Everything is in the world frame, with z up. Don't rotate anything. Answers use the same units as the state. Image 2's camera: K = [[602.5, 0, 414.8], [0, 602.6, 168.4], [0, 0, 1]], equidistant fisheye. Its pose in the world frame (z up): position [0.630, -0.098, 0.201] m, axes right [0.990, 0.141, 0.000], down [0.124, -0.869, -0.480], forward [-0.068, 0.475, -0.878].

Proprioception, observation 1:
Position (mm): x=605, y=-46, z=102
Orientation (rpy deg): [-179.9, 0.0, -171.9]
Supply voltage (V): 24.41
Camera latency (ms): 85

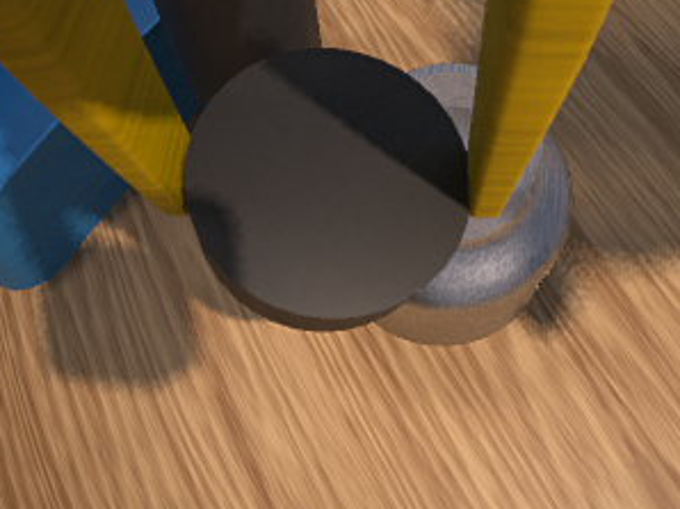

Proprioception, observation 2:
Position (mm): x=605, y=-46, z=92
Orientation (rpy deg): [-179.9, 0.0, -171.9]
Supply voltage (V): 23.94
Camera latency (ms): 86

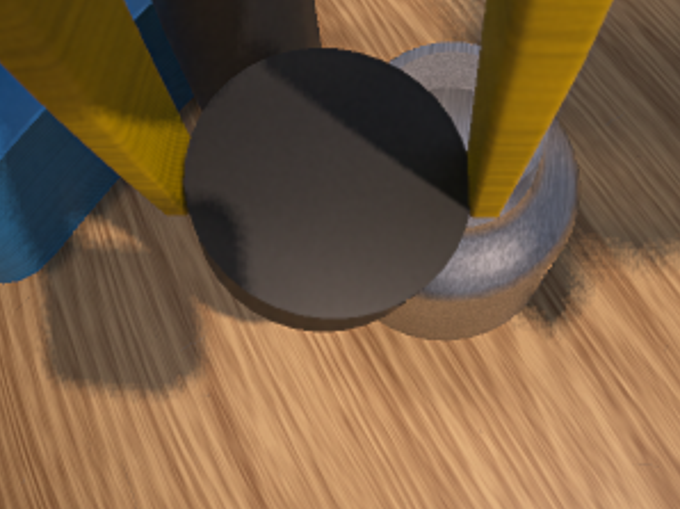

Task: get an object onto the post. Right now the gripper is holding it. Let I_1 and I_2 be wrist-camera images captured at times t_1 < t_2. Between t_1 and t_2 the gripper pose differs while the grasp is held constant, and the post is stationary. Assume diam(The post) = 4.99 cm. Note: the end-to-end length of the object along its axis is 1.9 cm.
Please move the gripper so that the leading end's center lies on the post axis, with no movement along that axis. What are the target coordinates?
x=631, y=-10, z=92
